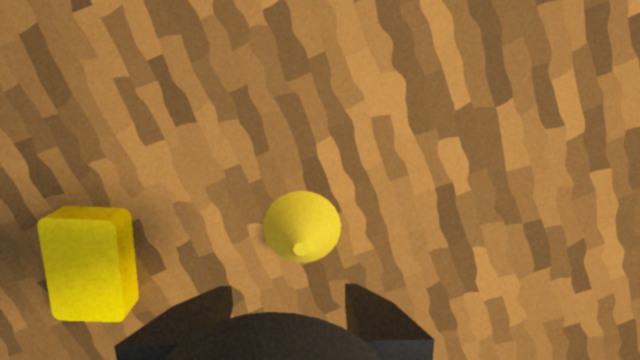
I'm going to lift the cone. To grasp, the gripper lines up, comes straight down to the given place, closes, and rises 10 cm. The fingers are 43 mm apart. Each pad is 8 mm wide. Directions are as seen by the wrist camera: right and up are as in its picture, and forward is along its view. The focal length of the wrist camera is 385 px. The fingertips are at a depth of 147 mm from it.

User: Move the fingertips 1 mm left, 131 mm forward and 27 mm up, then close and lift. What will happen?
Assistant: It slips out as the fingers close.

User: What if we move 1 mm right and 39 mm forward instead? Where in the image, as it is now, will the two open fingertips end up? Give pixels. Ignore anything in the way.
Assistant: (252, 271) and (341, 269)

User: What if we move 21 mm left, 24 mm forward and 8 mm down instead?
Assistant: (196, 295) and (293, 294)

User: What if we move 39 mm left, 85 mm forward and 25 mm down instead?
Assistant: (199, 295) and (270, 294)

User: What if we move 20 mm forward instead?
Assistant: (242, 281) and (341, 279)

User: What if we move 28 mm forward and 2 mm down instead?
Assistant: (246, 282) and (340, 280)

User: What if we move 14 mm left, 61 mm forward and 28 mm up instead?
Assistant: (231, 210) and (311, 209)

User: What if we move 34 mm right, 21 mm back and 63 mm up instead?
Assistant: (322, 122) and (453, 120)

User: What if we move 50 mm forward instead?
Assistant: (254, 266) and (338, 264)
